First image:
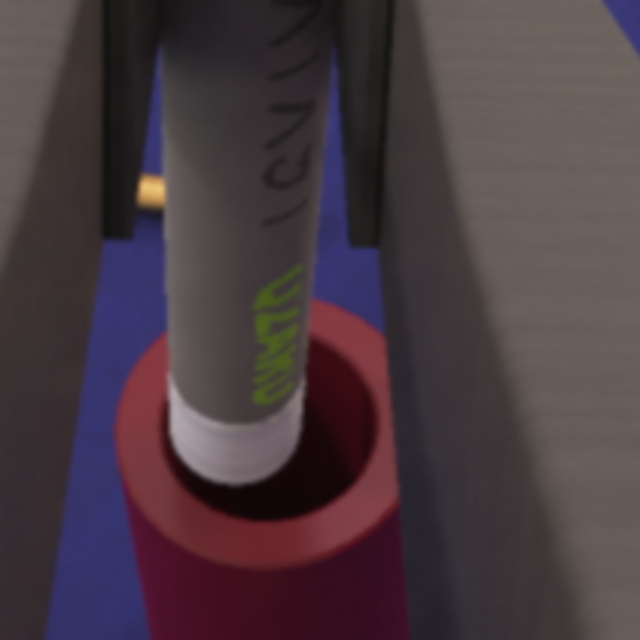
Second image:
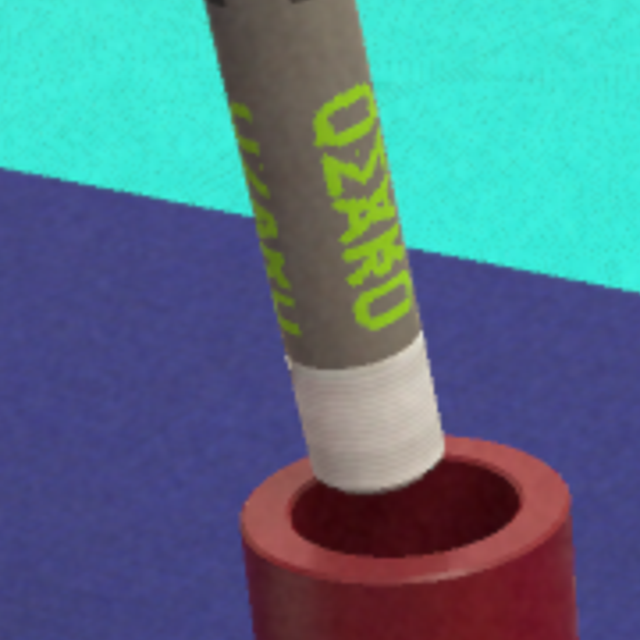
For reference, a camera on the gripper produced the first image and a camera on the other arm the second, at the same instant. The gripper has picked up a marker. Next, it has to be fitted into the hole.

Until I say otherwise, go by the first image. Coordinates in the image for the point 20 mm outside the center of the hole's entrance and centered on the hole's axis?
(258, 290)
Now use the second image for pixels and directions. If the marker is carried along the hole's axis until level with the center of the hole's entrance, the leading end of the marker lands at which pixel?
(382, 489)
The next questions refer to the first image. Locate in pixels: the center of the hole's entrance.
(268, 420)
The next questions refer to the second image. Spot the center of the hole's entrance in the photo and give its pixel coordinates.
(405, 503)
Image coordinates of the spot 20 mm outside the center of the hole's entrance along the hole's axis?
(384, 281)
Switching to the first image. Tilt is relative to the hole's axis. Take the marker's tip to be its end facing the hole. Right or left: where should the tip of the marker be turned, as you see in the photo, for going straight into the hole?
right
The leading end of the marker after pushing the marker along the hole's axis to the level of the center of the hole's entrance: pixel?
(236, 440)
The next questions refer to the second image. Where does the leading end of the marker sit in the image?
(380, 465)
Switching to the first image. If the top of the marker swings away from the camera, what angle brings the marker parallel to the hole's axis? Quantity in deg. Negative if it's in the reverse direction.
6
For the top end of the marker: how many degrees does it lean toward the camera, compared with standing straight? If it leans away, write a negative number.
+6°
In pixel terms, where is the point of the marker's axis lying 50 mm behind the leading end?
(245, 99)
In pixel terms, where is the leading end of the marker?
(235, 426)
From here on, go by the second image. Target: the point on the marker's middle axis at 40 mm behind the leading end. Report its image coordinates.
(283, 14)
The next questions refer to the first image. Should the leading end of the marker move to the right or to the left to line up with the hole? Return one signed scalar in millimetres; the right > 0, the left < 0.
3
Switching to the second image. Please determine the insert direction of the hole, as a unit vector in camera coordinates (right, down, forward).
[0.01, 0.86, 0.51]
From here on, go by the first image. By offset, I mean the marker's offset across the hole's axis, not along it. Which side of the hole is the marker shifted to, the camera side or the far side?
The camera side, 2 mm.
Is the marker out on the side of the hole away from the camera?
No
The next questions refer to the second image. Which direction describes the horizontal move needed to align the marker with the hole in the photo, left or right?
Right
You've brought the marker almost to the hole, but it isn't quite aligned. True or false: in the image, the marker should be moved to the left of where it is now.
False
